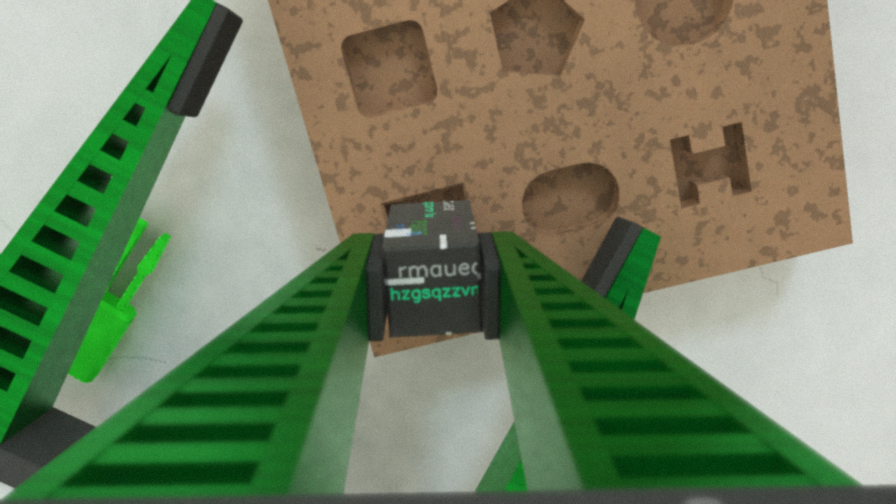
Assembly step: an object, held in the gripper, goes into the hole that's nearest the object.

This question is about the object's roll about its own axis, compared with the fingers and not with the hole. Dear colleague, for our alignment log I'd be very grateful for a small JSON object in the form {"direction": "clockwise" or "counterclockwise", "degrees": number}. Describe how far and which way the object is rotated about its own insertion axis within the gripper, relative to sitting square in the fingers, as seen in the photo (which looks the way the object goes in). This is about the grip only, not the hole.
{"direction": "counterclockwise", "degrees": 3}

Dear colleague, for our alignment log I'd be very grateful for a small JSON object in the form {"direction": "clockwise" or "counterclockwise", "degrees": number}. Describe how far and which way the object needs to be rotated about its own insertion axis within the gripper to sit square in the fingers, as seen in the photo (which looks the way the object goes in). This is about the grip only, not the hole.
{"direction": "clockwise", "degrees": 3}

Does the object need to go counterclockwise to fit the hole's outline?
Yes

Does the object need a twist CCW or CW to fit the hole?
It needs an 11° twist CCW.

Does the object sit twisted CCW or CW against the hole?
It sits twisted 11° CW.
